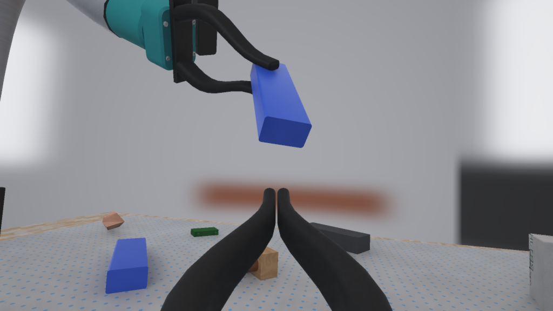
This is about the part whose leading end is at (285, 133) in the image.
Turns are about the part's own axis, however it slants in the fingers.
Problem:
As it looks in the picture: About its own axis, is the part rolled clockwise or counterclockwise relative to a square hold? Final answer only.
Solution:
Clockwise
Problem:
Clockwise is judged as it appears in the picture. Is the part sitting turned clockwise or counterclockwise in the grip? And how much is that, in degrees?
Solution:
Clockwise, 6°
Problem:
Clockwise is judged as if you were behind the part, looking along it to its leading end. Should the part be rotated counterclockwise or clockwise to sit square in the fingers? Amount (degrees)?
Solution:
Clockwise, 6°
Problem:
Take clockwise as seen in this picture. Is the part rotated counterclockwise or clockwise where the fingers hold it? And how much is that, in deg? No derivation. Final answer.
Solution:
Clockwise, 6°
